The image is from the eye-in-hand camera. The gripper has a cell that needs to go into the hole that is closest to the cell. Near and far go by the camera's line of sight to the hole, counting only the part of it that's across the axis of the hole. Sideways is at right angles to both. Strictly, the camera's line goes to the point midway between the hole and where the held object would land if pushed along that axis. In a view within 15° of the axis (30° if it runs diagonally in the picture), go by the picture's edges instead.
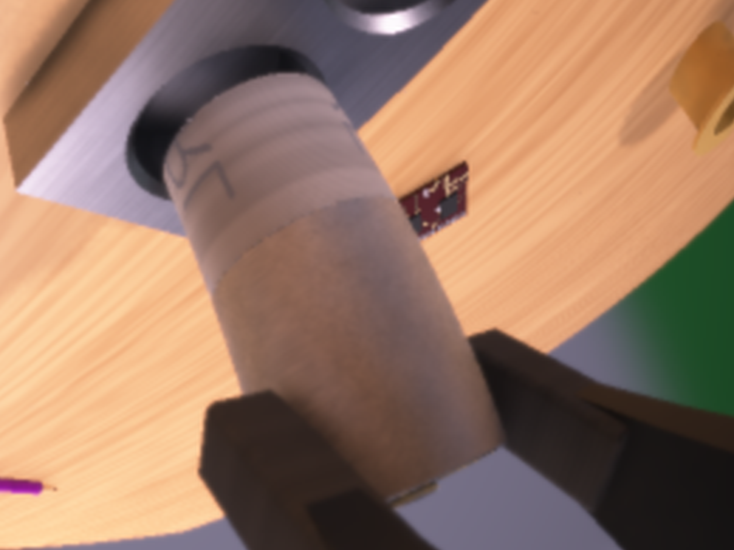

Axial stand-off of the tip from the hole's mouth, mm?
3 mm
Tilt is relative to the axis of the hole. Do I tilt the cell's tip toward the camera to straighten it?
No.
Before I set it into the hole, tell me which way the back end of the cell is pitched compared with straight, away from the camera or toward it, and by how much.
Away from the camera by 2°
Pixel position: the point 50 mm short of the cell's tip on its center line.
[373, 424]
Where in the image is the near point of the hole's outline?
[197, 71]
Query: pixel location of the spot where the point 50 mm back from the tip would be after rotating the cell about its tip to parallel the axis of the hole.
[363, 426]
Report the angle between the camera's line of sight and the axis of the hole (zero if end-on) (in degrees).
53 degrees
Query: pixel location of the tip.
[251, 144]
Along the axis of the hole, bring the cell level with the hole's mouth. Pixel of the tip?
[245, 131]
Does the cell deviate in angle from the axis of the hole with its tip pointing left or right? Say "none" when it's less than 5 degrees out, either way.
none
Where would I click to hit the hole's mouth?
[230, 132]
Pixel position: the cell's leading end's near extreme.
[225, 89]
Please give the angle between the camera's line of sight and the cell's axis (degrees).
57 degrees
